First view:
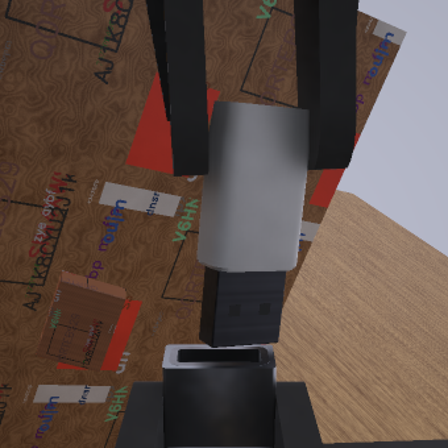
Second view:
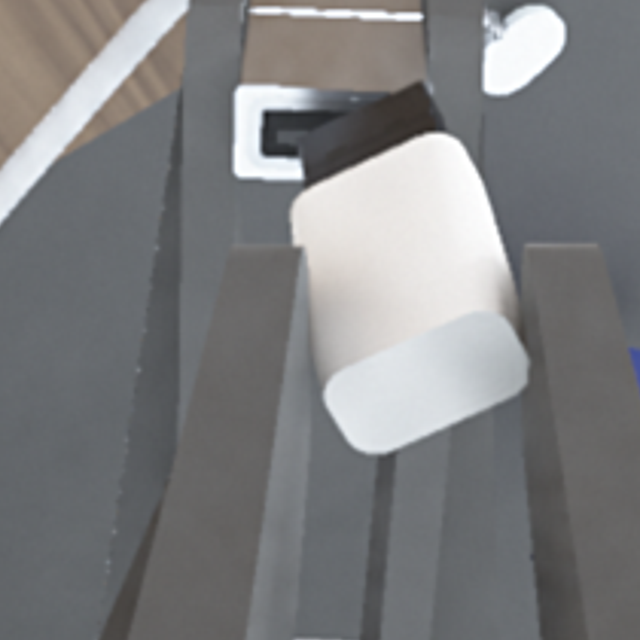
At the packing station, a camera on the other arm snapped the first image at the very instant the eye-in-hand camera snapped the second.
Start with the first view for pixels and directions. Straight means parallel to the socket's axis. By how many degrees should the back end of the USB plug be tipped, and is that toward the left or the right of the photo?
5°, toward the left.

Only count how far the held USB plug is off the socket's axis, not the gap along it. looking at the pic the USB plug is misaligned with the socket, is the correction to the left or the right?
to the left

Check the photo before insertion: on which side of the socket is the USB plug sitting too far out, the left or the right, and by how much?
The right, 3 mm

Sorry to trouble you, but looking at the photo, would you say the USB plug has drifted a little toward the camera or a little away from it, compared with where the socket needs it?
away

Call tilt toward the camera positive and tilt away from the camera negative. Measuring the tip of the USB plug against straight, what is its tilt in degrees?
+5°
